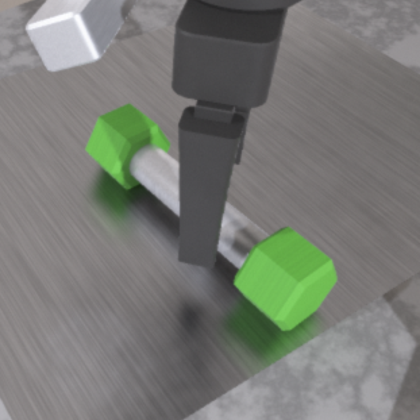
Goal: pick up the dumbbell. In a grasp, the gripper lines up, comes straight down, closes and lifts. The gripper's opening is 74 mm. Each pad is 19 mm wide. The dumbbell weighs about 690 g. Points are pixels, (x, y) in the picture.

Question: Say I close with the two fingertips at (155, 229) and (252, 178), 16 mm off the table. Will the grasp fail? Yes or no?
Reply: No
